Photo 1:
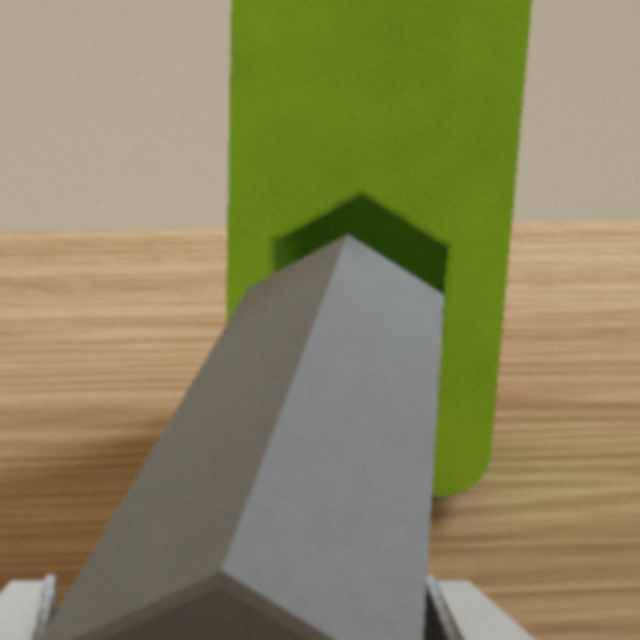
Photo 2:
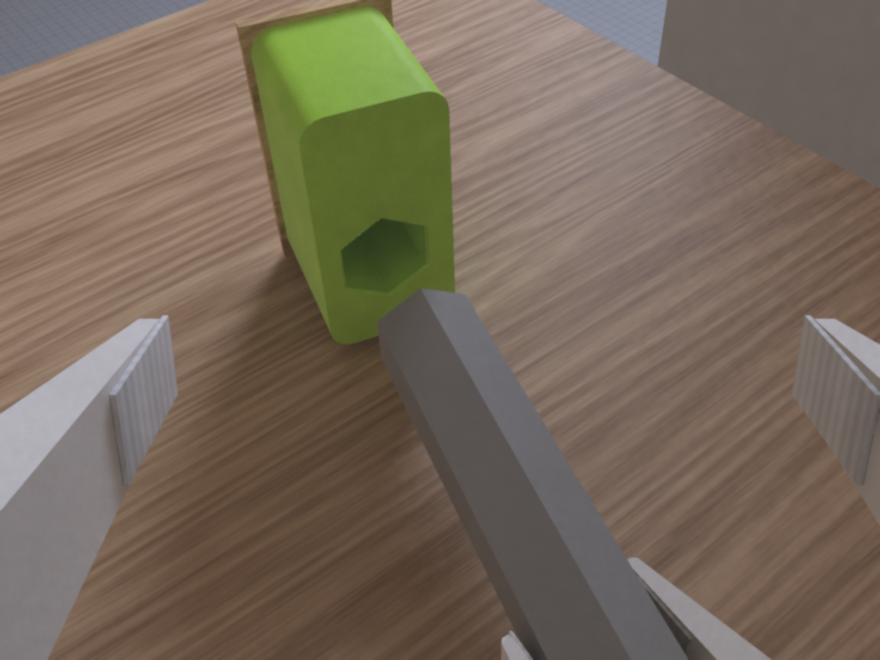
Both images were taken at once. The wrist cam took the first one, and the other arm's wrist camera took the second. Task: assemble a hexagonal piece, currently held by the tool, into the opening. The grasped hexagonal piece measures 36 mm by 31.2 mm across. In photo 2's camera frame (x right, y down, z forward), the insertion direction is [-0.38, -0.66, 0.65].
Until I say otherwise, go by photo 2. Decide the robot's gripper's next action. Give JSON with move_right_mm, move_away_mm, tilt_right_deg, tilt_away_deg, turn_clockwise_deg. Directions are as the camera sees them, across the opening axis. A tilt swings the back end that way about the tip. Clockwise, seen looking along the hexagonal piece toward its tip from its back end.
{"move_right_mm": 0.1, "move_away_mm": 0.0, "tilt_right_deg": 0, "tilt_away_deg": 0, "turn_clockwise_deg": 0}
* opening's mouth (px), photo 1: (357, 295)
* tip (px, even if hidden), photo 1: (342, 345)
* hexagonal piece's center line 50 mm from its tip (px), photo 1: (315, 440)
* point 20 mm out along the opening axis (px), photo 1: (350, 321)
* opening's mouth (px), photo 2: (385, 258)
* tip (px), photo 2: (421, 324)
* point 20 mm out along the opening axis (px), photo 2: (405, 294)
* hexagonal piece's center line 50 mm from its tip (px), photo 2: (481, 434)
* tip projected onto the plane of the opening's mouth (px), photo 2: (385, 258)
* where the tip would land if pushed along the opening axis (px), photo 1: (356, 296)
